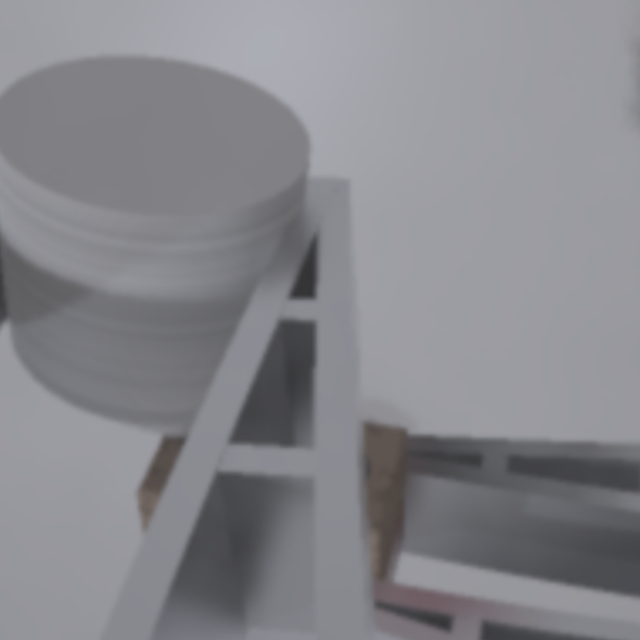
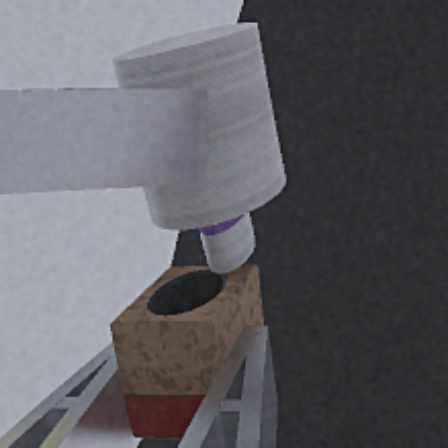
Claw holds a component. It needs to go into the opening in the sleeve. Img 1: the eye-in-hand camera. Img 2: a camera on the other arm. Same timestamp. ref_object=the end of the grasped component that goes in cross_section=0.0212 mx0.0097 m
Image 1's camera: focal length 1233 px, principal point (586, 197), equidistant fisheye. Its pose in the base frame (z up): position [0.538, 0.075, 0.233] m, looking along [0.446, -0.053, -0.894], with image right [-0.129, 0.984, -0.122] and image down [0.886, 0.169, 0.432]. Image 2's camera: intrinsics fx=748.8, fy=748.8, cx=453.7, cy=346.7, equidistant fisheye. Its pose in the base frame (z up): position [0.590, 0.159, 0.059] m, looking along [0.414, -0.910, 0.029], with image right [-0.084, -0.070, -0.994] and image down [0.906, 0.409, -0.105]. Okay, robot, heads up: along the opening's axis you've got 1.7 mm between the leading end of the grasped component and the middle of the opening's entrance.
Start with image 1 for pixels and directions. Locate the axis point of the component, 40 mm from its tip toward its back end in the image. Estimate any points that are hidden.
(147, 173)
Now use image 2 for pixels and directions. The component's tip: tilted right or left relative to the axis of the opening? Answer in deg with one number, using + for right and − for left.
8
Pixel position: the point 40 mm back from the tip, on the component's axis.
(191, 70)
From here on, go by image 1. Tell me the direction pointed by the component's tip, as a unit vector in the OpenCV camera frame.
[-0.23, 0.77, 0.60]
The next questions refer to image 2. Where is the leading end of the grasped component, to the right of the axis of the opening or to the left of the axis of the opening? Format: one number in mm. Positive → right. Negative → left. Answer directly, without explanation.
9.9
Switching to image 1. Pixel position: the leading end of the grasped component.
(150, 406)
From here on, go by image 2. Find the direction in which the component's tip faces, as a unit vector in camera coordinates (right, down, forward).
[0.10, 0.85, 0.51]
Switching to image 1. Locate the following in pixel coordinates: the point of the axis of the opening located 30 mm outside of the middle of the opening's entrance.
(265, 271)
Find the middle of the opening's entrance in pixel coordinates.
(274, 458)
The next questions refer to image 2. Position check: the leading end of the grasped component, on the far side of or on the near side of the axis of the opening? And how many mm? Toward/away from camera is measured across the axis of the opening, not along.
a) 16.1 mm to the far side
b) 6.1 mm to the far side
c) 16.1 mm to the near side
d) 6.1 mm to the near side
a
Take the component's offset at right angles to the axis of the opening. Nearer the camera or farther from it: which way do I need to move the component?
Nearer the camera.
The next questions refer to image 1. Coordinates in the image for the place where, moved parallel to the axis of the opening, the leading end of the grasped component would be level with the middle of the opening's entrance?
(152, 415)
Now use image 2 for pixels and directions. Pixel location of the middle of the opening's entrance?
(188, 290)
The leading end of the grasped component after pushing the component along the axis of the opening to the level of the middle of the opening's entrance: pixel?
(233, 260)
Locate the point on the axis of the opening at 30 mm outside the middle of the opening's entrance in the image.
(171, 135)
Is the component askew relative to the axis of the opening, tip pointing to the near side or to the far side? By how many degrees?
far side, 4 degrees
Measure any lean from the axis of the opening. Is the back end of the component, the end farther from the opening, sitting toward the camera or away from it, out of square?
Toward the camera
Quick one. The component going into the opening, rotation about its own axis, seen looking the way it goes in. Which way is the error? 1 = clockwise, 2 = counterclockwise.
2
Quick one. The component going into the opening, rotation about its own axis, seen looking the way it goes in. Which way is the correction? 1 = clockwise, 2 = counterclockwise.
1
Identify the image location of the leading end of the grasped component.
(232, 253)
